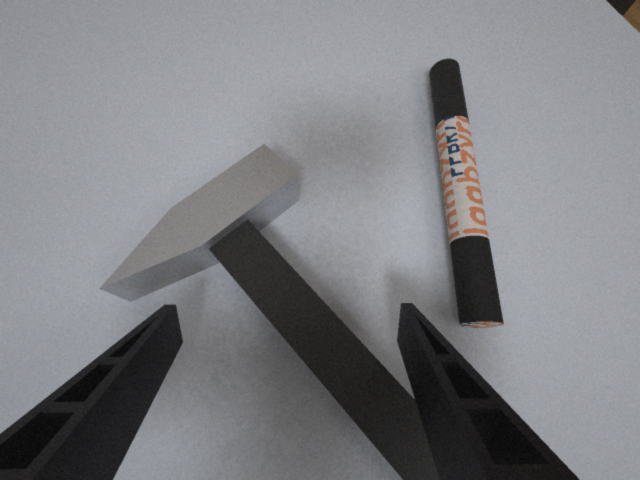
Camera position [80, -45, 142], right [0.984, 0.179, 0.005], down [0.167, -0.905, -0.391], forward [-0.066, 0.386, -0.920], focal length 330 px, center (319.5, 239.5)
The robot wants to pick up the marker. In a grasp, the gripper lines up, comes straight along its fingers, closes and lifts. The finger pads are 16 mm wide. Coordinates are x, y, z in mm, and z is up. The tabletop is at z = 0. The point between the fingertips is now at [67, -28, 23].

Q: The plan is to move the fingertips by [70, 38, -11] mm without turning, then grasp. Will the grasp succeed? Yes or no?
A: Yes

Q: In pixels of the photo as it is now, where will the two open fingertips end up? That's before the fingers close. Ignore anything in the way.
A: [383, 267] and [569, 266]

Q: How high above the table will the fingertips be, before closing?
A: 12 mm

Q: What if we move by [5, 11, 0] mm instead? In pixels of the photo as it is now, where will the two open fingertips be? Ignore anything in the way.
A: [204, 295] and [416, 293]

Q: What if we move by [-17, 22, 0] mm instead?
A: [157, 256] and [359, 255]

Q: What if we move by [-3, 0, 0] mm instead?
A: [172, 322] and [391, 320]

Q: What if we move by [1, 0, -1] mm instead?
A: [182, 324] and [400, 323]

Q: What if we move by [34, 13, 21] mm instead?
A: [276, 288] and [532, 287]

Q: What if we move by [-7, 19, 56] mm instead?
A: [78, 191] and [429, 190]
